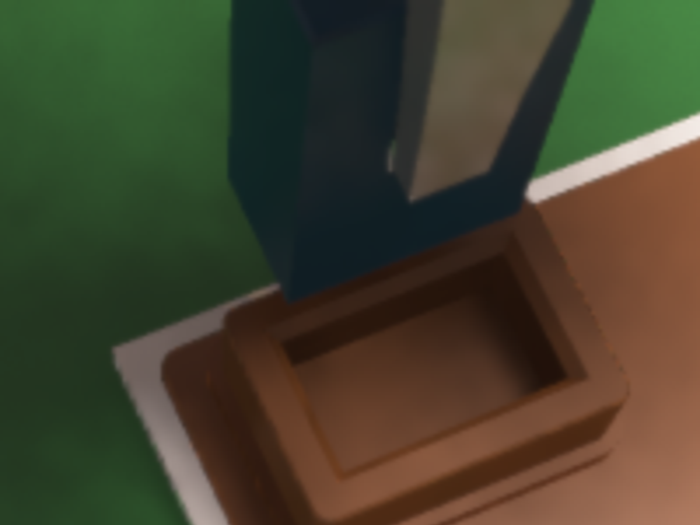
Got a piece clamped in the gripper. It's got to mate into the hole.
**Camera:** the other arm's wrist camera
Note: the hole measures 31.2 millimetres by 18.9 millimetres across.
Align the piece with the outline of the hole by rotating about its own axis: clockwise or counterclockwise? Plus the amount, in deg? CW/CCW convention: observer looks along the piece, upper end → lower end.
counterclockwise, 1°
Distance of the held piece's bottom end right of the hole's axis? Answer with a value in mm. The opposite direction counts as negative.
-11.0
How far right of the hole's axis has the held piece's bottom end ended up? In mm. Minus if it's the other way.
-11.0
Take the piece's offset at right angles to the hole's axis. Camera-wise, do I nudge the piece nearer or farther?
nearer
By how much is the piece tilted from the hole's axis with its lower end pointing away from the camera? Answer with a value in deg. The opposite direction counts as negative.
0
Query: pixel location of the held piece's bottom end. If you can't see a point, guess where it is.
[372, 198]
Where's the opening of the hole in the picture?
[426, 353]
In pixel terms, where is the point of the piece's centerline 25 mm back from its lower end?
[401, 44]
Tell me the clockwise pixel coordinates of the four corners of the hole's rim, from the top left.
[280, 335], [506, 244], [572, 372], [344, 466]
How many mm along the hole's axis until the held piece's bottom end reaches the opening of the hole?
8.4 mm
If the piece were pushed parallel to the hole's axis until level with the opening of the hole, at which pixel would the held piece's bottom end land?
[364, 240]
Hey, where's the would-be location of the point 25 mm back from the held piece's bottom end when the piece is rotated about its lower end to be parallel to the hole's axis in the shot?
[403, 44]
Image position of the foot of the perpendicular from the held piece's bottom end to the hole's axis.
[438, 316]
